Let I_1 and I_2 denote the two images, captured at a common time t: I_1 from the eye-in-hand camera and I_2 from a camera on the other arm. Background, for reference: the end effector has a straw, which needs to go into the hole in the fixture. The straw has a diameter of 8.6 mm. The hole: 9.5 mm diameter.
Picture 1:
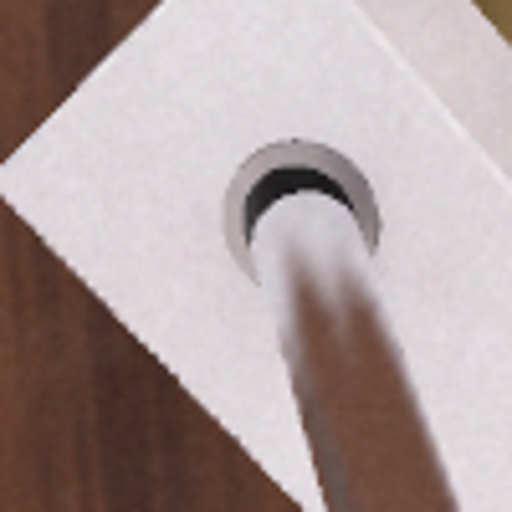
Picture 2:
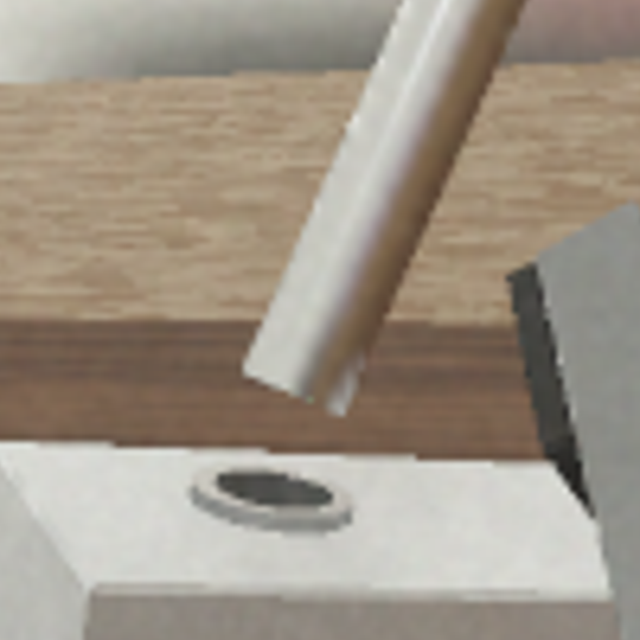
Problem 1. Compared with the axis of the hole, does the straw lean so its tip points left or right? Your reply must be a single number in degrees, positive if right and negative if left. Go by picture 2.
-15.3
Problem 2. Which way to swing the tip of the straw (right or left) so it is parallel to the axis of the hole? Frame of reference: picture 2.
Right
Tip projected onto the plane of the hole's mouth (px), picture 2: [278, 482]
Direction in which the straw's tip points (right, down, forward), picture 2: [-0.40, 0.91, 0.08]
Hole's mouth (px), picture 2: [273, 489]
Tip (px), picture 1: [306, 244]
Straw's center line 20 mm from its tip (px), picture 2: [397, 154]
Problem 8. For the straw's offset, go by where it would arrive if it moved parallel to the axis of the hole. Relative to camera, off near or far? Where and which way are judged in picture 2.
Far
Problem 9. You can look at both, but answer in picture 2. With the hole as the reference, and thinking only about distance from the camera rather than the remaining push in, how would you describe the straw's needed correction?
Closer to the camera
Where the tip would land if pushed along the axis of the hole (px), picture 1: [323, 220]
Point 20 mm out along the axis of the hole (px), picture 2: [311, 234]
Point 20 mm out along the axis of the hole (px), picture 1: [247, 296]
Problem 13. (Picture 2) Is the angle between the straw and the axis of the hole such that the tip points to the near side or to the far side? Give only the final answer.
Near side
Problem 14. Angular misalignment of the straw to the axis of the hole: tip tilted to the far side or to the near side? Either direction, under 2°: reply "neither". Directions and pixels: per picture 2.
Near side
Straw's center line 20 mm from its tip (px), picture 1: [346, 364]
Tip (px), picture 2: [292, 394]
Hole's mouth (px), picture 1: [299, 224]
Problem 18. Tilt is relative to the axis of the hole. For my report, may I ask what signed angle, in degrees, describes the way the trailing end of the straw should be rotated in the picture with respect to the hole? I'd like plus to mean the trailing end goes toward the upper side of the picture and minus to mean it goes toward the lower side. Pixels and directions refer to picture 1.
+9.6°
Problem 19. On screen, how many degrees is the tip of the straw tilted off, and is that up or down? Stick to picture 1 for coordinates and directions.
9.6°, up
